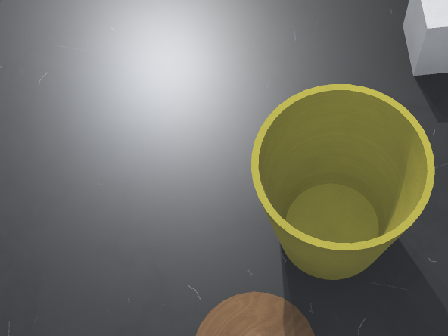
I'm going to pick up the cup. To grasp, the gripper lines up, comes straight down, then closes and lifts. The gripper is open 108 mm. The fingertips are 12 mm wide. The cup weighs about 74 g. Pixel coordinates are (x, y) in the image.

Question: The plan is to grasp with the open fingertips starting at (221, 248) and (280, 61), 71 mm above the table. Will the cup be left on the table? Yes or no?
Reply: Yes
